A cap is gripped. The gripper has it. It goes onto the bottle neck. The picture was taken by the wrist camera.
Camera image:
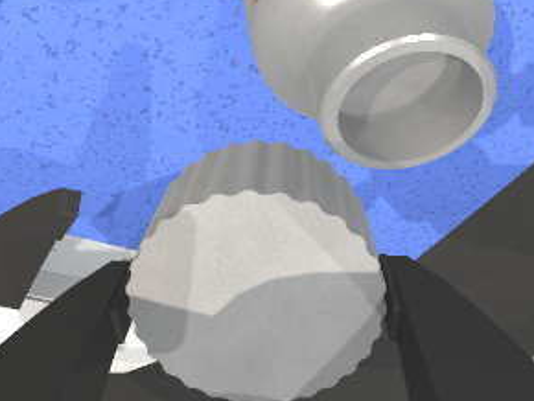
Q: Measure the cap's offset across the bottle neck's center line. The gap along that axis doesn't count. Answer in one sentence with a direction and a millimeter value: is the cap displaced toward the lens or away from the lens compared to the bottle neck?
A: It is displaced 6.9 mm away from the lens.

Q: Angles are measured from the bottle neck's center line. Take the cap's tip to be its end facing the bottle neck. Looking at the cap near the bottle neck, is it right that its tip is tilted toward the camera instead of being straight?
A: No

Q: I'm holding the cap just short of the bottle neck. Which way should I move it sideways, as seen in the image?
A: Right.

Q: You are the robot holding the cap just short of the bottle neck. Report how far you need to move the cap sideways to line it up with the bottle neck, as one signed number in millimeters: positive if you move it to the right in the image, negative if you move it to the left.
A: +44.4 mm

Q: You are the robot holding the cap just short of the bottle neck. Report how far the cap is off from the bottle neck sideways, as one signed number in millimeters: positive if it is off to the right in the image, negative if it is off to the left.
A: -44.4 mm
